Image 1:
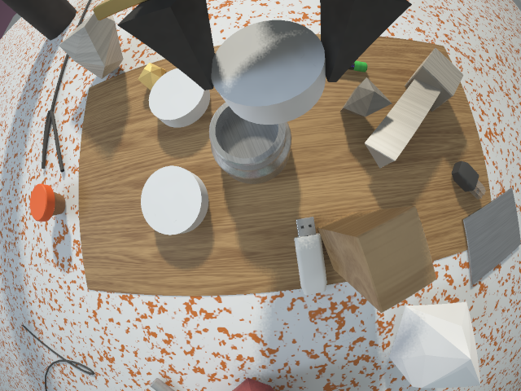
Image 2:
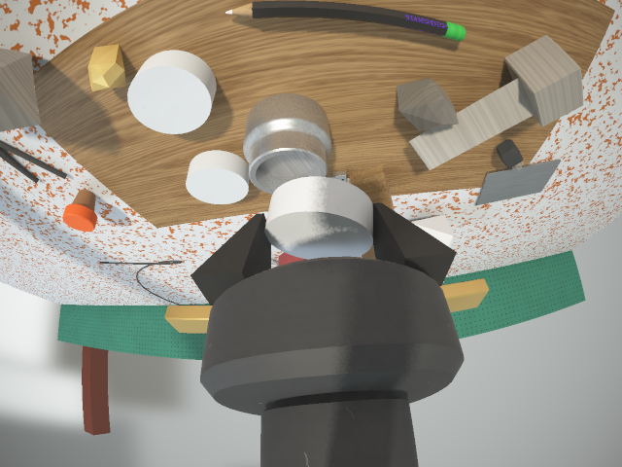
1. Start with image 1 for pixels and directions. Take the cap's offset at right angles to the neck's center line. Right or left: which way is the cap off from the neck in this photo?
It's off to the right.

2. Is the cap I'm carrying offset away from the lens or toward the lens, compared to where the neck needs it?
It's offset away from the lens.

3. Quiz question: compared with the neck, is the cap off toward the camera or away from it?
Away from it

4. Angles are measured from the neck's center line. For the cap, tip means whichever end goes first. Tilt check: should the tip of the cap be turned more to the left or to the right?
left

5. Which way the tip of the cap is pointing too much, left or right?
It points too much to the right.

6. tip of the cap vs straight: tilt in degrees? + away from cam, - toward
-4°
